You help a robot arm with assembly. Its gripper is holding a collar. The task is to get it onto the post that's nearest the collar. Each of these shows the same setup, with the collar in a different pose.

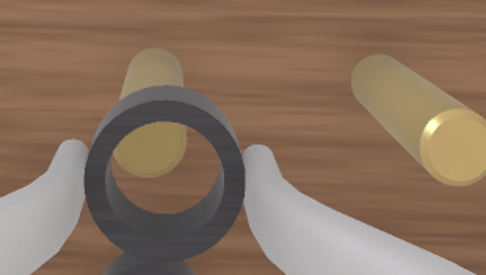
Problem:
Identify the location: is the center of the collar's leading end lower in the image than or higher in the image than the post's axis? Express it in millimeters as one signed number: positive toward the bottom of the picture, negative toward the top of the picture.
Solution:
2
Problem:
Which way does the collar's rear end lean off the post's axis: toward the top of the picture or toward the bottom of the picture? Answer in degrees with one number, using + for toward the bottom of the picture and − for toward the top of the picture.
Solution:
0
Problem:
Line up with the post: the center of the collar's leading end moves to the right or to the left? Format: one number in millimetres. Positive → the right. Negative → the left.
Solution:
-3

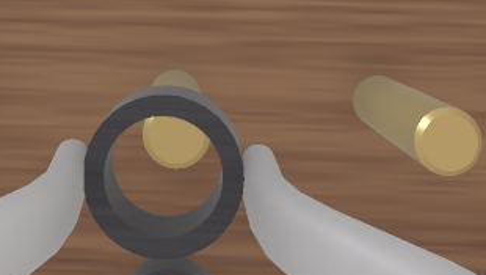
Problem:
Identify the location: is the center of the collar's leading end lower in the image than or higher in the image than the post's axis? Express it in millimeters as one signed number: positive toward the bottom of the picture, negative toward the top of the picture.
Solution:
0
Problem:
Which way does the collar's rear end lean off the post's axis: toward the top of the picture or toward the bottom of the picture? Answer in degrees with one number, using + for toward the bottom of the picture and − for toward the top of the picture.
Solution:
0
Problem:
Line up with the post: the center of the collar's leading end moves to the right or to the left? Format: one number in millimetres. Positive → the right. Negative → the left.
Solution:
2

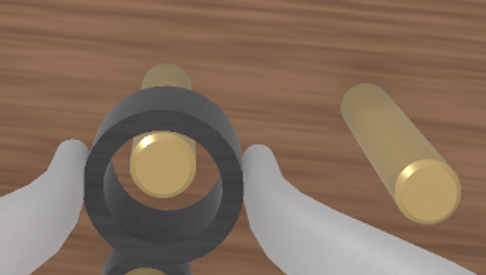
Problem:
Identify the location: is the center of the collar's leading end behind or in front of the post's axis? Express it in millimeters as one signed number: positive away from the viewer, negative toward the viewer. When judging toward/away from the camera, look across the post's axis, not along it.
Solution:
-12
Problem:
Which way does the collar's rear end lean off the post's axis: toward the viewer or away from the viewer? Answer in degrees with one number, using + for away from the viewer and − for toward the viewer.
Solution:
3
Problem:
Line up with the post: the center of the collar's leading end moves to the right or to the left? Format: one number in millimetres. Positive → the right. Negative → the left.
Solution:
-1

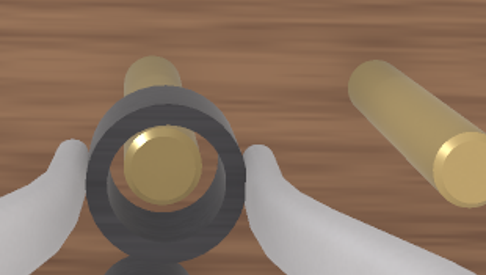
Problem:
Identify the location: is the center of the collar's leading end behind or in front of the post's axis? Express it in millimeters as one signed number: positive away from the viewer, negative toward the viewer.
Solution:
-2
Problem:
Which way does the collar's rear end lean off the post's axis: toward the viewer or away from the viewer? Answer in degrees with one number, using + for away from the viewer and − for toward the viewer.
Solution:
0
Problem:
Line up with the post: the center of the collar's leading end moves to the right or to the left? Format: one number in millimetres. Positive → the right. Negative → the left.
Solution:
0

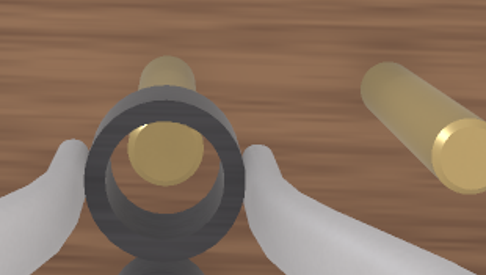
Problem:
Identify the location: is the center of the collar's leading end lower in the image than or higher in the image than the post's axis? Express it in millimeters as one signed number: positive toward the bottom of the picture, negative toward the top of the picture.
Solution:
0
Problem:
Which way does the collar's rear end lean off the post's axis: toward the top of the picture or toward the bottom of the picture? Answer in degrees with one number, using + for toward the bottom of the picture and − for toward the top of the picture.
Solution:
0
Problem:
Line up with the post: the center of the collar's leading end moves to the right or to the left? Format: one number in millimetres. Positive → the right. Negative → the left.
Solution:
0

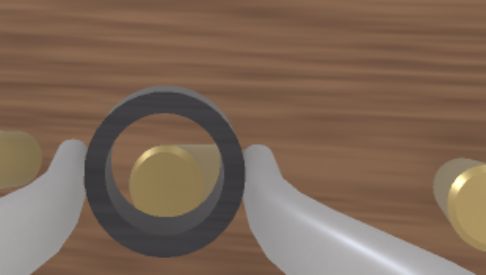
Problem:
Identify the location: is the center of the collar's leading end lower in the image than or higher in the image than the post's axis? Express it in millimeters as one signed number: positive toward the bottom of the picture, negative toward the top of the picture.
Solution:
-4
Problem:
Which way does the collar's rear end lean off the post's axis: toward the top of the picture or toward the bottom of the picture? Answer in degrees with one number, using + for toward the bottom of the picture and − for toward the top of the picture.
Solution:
8
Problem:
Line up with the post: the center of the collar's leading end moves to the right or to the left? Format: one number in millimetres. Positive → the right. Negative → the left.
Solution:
-2

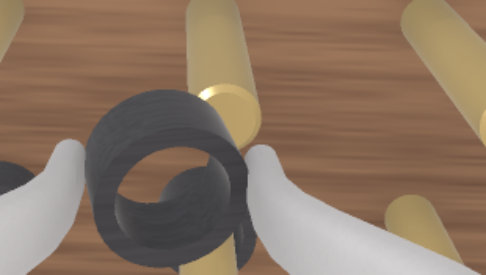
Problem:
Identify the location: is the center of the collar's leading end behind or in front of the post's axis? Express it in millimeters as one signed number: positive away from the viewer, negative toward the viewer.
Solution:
-1
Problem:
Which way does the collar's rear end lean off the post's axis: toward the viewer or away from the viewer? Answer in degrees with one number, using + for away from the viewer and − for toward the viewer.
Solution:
7
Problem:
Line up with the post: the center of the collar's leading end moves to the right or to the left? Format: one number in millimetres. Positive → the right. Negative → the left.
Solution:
13

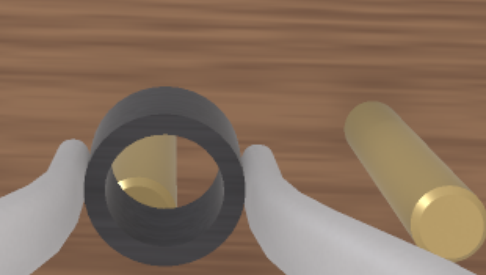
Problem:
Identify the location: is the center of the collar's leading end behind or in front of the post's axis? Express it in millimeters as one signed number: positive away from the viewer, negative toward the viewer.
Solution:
-12
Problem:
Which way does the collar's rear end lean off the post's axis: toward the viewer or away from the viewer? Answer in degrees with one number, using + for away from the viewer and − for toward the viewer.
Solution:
7
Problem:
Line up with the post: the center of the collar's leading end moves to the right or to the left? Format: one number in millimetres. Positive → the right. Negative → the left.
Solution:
-4
